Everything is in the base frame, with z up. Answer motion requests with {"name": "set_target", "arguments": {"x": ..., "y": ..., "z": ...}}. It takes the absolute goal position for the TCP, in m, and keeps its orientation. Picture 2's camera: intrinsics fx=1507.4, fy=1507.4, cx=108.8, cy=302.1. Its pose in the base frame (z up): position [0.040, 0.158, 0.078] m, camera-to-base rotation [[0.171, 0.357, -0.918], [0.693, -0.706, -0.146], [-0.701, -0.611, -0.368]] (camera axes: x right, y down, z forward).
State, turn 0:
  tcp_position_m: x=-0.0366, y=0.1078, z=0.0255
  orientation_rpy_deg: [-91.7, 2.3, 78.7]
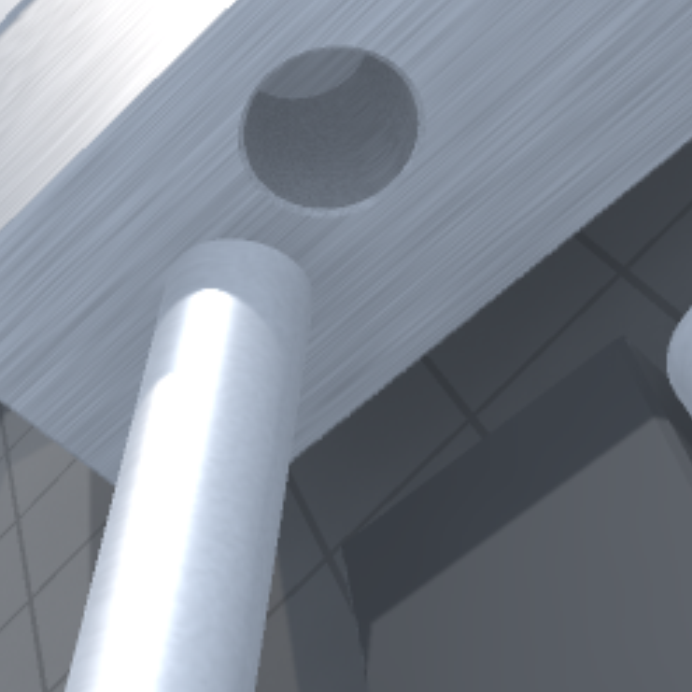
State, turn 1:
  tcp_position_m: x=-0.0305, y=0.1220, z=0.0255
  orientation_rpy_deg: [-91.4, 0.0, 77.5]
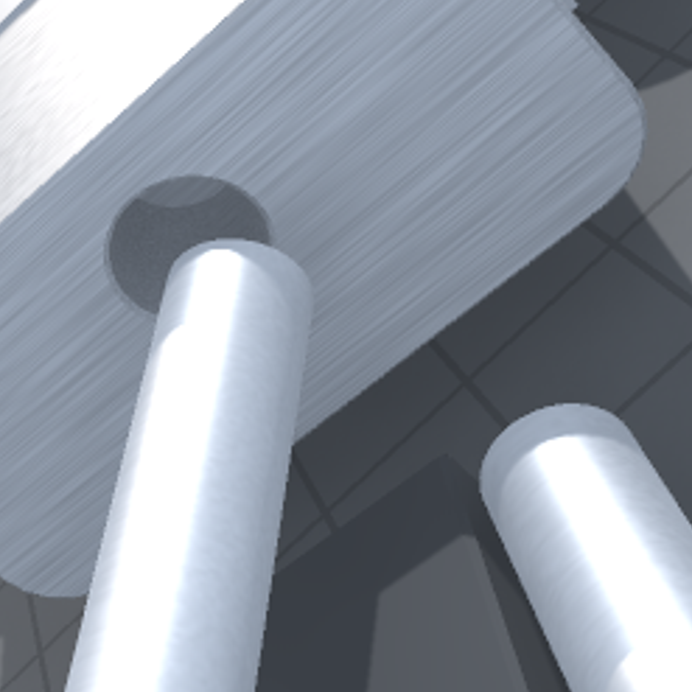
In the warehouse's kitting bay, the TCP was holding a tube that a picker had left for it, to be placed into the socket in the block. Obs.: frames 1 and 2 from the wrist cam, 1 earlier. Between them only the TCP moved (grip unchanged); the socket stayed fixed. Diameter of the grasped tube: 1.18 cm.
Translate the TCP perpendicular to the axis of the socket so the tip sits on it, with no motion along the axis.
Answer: {"name": "set_target", "arguments": {"x": -0.0309, "y": 0.1200, "z": 0.0286}}
